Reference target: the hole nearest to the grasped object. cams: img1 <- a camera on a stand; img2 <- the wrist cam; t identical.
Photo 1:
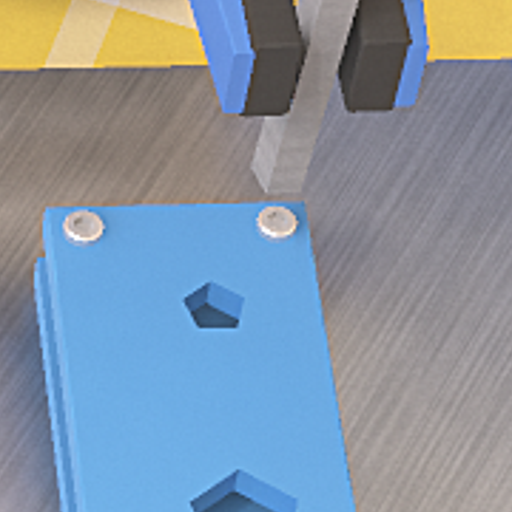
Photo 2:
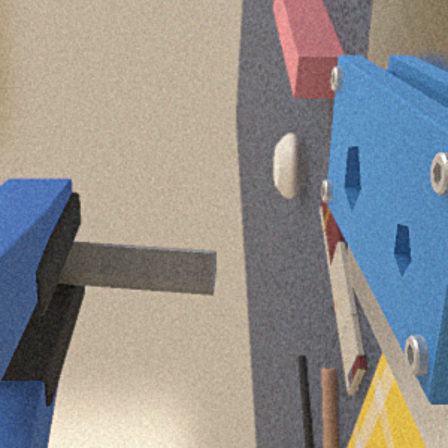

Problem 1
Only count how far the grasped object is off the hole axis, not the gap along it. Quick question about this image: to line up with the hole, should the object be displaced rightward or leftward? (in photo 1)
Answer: It should be displaced leftward.

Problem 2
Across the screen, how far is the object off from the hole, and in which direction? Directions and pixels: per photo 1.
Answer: 5.2 mm to the right

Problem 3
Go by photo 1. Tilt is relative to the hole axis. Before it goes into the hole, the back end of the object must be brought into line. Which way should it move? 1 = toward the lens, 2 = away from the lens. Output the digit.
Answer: 2

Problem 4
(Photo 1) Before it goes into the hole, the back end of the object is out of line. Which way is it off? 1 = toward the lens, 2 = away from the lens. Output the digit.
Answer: 1

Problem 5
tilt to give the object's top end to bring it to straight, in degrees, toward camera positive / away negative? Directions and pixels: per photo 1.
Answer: -6°

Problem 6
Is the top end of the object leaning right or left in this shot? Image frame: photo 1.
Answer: Right.

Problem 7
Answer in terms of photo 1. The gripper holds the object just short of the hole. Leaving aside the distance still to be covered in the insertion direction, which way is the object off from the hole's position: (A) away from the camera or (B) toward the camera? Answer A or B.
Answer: A
